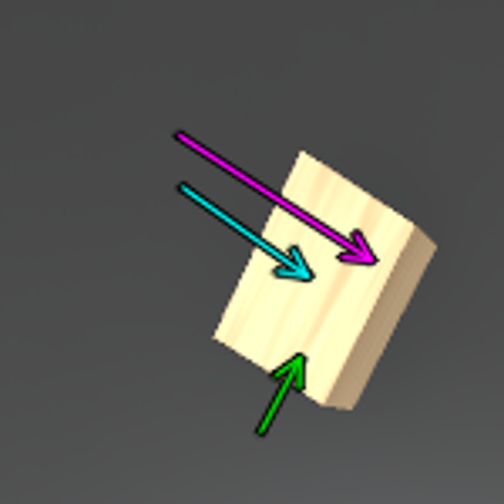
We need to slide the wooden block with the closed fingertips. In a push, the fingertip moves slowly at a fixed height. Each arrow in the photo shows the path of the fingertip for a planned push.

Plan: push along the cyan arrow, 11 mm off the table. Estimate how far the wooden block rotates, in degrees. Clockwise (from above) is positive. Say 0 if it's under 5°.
0
